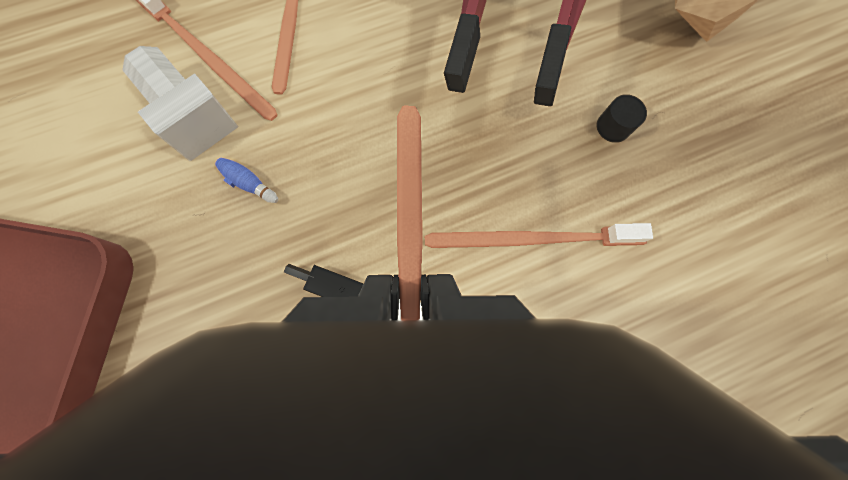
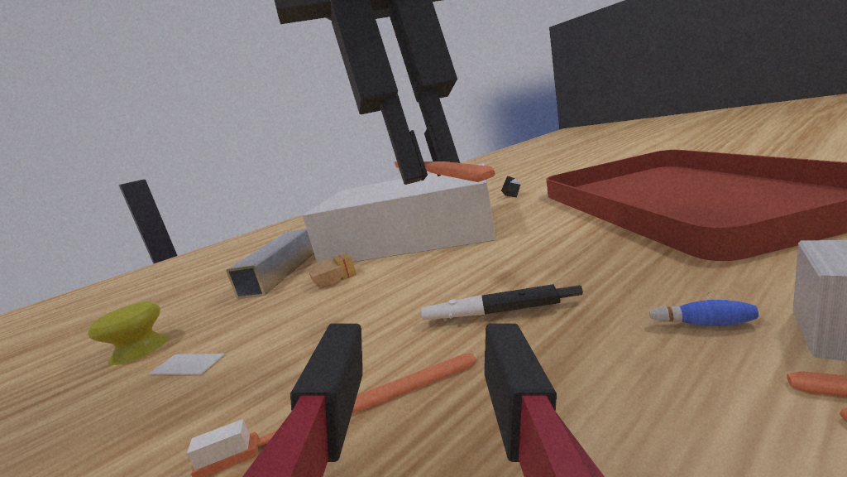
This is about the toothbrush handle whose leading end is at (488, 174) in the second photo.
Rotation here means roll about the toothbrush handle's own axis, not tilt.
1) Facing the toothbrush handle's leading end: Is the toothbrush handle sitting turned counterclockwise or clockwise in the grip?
counterclockwise
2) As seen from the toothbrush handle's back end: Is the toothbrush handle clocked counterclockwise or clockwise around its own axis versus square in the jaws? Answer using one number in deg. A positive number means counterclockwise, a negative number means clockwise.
-6.1
